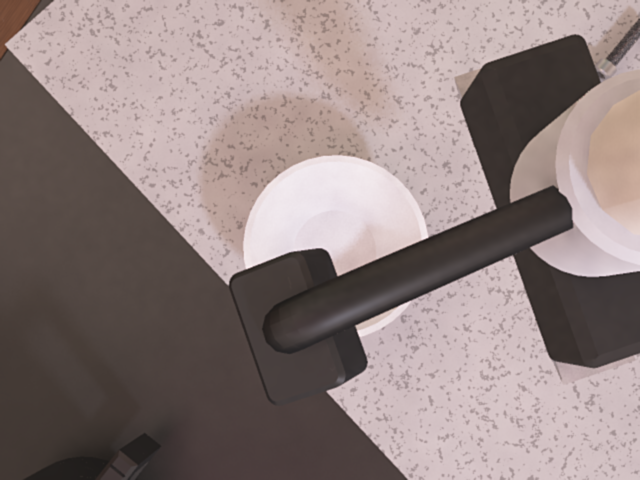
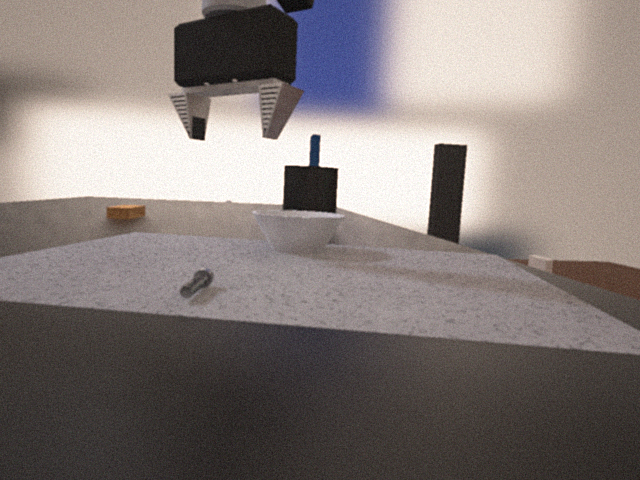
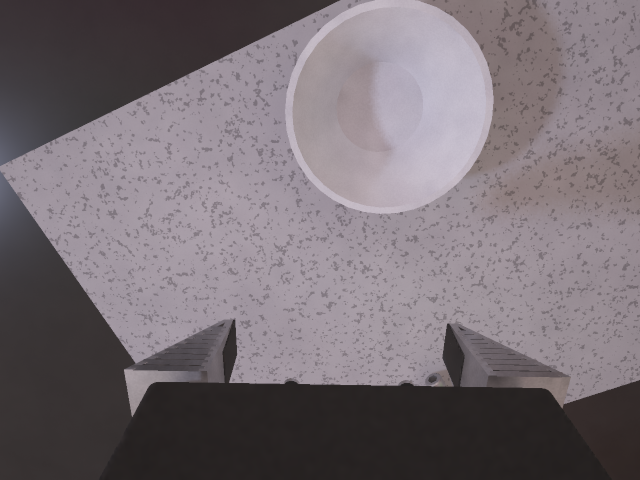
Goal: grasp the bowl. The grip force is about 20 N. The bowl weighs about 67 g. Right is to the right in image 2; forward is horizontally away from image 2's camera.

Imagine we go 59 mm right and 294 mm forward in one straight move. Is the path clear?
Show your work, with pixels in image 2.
Path of the gripper's tip: [231, 139] to [305, 160]
Height above the table: 109 mm to 109 mm
Nothing is in the way.
Answer: Yes
